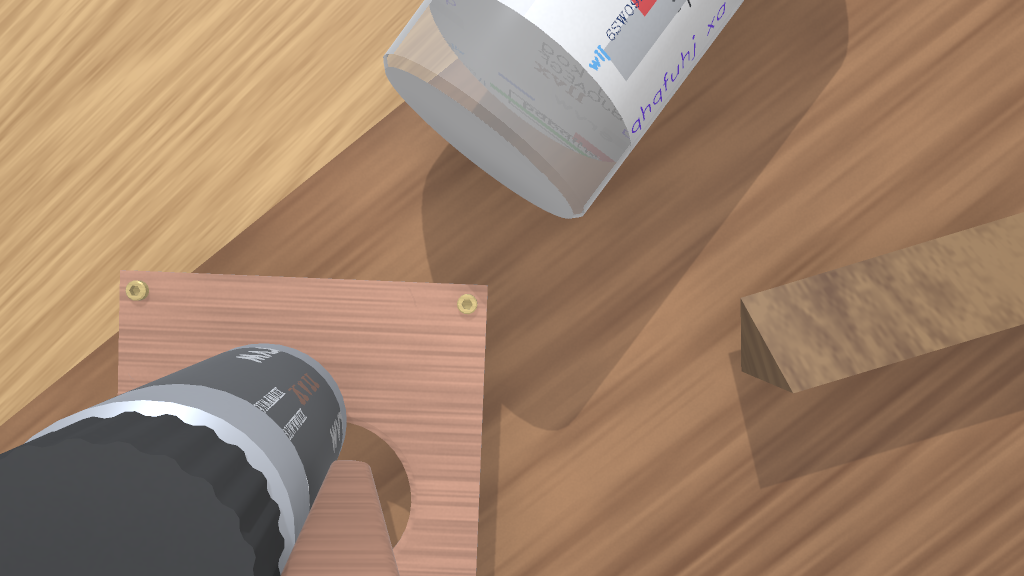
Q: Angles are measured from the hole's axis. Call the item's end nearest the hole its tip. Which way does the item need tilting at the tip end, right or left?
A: Right
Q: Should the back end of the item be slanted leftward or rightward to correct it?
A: It should be slanted leftward.
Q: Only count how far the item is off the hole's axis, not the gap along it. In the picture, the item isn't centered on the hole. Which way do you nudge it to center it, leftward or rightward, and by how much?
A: Rightward, 14 mm
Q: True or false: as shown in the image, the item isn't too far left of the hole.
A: False
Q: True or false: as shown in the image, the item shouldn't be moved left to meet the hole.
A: True
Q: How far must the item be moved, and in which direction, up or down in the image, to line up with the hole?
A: 26 mm down
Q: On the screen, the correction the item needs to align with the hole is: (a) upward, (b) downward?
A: (b) downward
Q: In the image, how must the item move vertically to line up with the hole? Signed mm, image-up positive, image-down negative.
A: -26 mm
